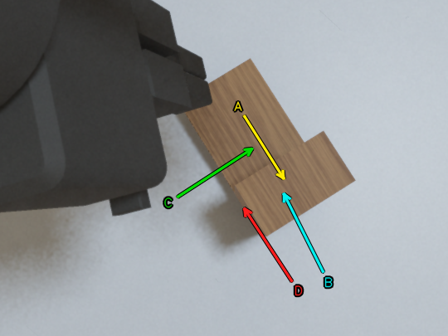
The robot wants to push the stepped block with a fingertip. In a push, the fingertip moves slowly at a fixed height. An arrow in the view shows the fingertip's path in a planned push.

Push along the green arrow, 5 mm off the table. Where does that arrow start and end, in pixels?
From [177, 196] to [251, 148]

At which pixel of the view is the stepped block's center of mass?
[273, 167]

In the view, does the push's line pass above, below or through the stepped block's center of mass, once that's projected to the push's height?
Above it

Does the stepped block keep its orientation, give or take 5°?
No.
